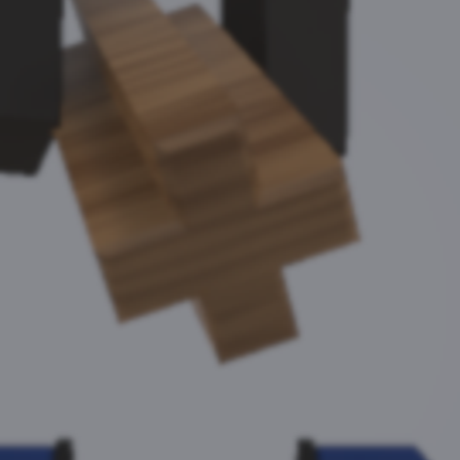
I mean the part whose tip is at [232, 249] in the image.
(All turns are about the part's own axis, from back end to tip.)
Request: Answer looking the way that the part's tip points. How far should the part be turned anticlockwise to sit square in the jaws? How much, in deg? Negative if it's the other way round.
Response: 26
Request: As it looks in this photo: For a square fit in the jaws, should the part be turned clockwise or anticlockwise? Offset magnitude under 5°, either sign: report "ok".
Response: clockwise
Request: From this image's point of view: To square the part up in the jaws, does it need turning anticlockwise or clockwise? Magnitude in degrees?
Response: 26° clockwise
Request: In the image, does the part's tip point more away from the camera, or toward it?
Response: toward
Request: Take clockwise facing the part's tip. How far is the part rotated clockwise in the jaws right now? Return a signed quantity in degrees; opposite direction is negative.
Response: -26
